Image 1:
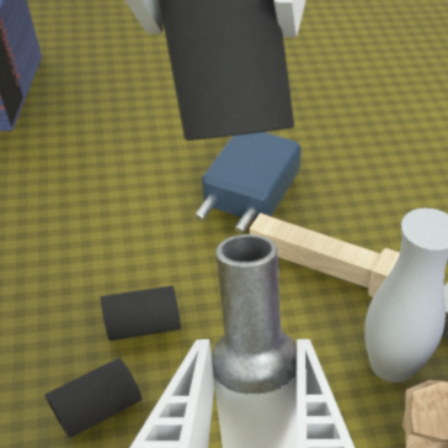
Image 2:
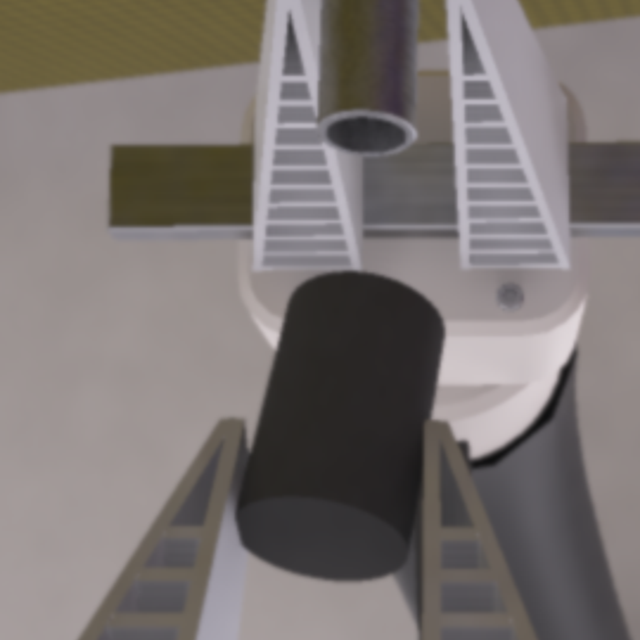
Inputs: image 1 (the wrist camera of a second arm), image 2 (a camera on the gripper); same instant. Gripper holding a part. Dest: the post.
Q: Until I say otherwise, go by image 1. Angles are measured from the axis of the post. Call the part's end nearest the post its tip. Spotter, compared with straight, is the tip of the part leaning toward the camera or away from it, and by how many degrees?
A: Toward the camera, 20°
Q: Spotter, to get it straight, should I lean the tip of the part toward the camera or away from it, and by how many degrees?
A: Away from the camera, 20°
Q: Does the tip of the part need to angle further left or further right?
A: Further left
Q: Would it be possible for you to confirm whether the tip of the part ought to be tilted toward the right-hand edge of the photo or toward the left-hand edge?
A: It ought to be tilted toward the left-hand edge.
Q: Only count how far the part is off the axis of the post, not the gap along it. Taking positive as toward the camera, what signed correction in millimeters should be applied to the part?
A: -1.1 mm
